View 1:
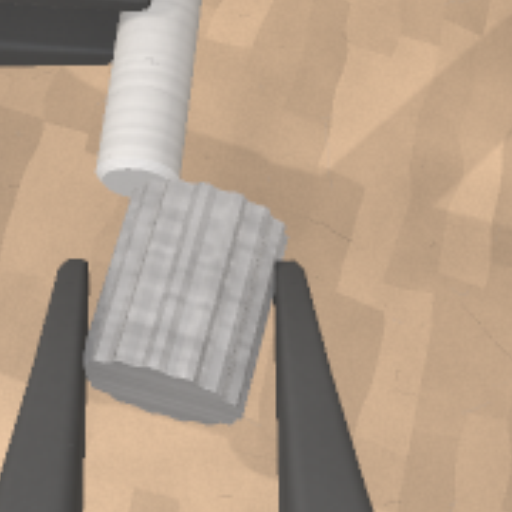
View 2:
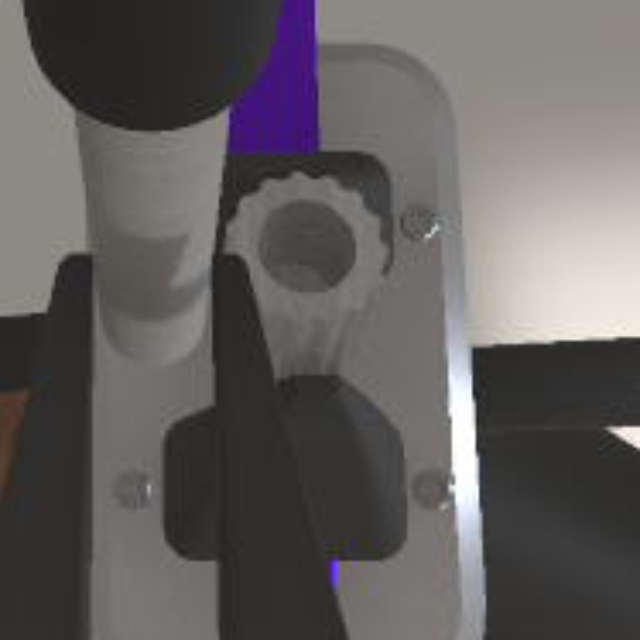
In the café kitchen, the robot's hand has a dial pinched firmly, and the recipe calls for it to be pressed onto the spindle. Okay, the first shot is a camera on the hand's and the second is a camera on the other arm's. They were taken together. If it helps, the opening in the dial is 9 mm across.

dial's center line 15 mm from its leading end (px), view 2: (290, 309)
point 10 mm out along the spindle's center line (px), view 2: (153, 340)
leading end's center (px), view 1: (209, 216)
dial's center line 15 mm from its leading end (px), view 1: (164, 374)
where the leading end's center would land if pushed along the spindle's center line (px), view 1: (219, 129)
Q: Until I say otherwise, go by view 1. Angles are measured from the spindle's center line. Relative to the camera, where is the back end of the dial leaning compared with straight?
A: Away from the camera
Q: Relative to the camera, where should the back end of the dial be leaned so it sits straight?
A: Toward the camera
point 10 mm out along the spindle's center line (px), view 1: (123, 275)
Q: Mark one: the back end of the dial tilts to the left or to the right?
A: left
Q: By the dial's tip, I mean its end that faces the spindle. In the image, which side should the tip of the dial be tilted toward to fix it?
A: Left
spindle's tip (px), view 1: (136, 184)
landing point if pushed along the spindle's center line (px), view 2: (314, 219)
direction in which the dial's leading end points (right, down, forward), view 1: [0.27, -0.84, 0.47]
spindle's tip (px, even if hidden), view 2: (152, 315)
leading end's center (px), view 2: (306, 246)
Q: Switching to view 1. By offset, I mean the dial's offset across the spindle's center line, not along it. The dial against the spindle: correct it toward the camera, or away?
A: away
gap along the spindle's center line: 8.8 mm
